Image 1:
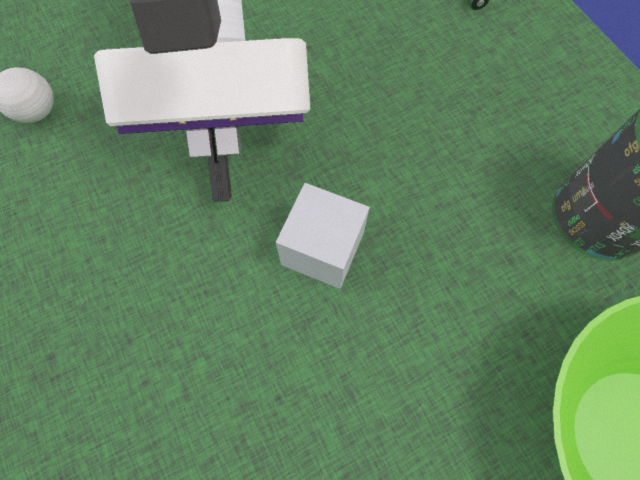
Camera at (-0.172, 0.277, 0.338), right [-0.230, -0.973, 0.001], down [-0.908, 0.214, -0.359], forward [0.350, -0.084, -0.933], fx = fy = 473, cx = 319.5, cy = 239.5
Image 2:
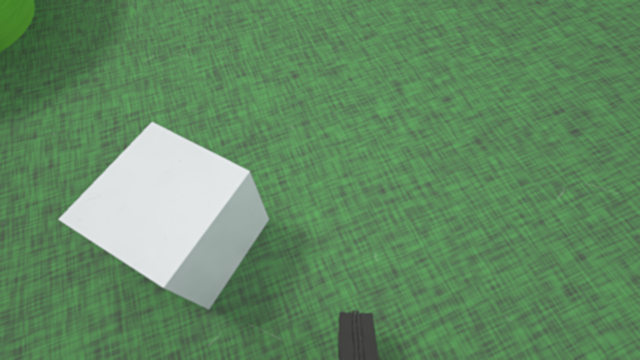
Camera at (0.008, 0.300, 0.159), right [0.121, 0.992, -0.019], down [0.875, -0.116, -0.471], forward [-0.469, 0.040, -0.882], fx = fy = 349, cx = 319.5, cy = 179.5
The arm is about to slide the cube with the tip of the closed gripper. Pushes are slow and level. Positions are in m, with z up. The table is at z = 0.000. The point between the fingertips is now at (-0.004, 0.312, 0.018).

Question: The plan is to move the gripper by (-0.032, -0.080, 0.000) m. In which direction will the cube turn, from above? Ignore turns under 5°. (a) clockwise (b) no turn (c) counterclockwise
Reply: a
